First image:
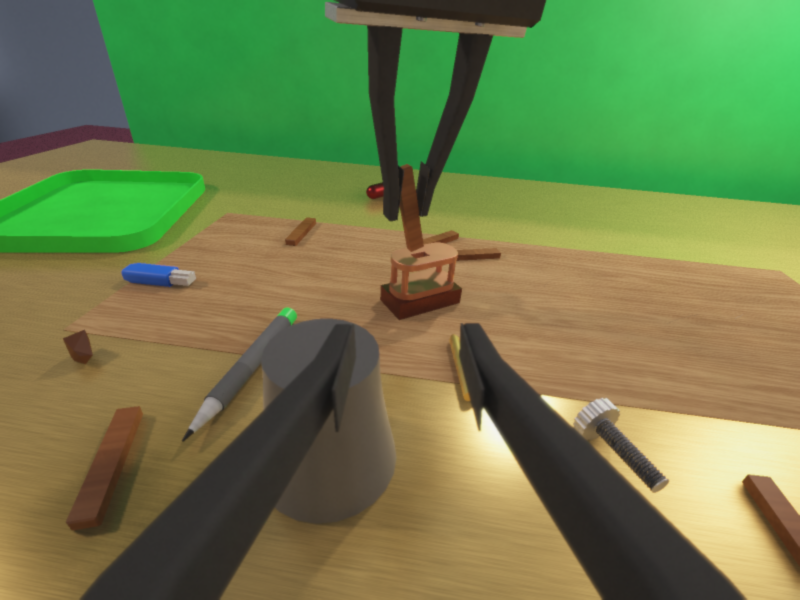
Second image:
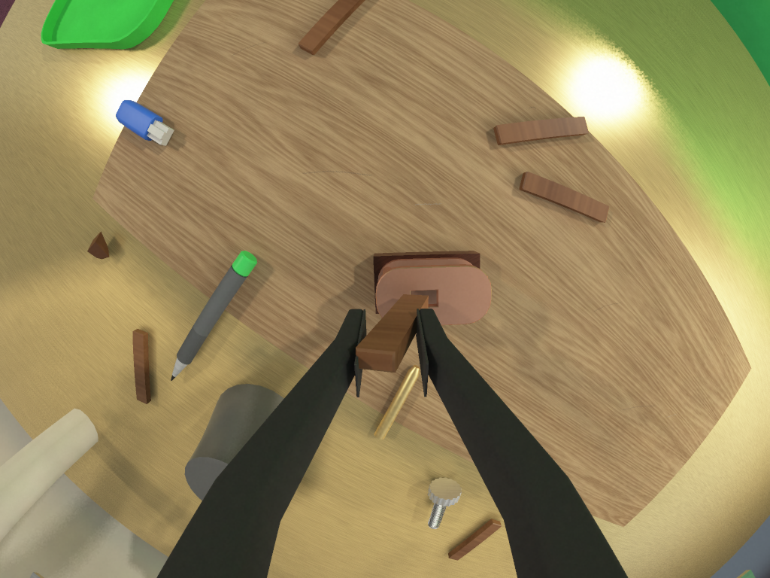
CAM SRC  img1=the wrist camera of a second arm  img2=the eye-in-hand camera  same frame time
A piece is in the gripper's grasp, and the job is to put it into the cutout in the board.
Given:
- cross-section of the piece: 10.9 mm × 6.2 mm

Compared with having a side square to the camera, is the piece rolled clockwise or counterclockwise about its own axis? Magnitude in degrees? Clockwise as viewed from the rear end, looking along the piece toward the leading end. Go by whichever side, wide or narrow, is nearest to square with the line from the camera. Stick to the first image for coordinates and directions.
Hard to tell from this view: probably between 17° counterclockwise and 49° counterclockwise. A closer look or another angle would help.

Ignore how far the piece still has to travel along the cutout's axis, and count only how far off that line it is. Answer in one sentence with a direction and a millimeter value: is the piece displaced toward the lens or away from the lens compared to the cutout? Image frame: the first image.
It is displaced 2 mm toward the lens.

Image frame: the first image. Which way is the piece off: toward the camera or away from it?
Toward the camera, 2 mm.

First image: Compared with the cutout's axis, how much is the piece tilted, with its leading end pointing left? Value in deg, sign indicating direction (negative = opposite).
-12

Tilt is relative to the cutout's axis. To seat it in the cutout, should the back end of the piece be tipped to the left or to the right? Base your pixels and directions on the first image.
right

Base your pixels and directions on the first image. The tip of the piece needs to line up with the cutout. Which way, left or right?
right

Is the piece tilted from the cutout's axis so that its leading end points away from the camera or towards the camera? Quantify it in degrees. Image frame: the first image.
away, 8°

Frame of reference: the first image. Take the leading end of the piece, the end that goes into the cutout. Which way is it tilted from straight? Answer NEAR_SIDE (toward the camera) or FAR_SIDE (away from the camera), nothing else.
FAR_SIDE

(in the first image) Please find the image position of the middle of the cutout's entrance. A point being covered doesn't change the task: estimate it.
(420, 254)

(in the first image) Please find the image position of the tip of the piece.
(415, 248)

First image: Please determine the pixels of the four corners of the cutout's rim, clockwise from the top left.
(410, 254), (424, 251), (429, 255), (415, 258)

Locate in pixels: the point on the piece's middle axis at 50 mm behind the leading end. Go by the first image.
(405, 184)

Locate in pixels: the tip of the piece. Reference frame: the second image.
(416, 301)

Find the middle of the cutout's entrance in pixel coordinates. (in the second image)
(424, 298)

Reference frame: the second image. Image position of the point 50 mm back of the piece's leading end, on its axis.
(386, 345)

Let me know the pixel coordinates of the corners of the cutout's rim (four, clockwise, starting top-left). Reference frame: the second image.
(410, 290), (437, 290), (437, 306), (410, 307)

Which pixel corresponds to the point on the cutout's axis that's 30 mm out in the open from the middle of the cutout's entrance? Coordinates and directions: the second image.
(432, 319)

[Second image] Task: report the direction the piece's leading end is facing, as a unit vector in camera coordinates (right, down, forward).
[0.26, -0.22, 0.94]

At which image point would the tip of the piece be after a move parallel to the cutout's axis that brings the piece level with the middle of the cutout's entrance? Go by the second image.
(415, 298)

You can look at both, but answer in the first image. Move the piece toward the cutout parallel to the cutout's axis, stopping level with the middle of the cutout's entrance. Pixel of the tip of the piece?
(414, 255)
